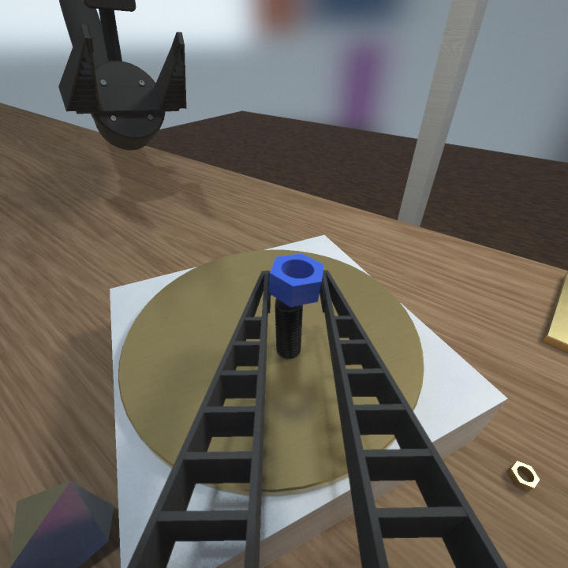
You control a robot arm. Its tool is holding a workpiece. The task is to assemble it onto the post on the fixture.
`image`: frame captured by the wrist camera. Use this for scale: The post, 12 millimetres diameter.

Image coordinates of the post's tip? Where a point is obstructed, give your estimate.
(288,301)
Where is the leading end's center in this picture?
(295,289)
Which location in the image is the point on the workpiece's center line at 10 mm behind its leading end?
(297,269)
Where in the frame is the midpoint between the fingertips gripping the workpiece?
(294,276)
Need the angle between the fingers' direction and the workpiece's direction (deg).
91°
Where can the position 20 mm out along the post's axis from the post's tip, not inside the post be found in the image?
(289,261)
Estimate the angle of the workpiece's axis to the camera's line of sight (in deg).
51°
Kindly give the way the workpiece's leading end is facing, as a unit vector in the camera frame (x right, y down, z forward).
[-0.07, 0.78, 0.62]
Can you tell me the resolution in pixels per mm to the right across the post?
2.4
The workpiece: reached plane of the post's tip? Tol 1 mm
No
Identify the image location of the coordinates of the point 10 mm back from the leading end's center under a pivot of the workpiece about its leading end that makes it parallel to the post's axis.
(295,269)
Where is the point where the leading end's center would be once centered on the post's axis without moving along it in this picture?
(289,288)
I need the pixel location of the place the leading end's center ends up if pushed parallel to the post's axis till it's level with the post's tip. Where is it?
(294,302)
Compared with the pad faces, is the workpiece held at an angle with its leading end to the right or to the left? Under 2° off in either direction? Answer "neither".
Left
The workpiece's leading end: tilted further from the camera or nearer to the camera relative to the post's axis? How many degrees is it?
Nearer, 1°
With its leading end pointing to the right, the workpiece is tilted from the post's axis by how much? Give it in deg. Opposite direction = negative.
-4
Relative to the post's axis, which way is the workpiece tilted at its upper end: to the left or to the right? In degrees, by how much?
Right, 4°
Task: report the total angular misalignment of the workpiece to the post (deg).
4°
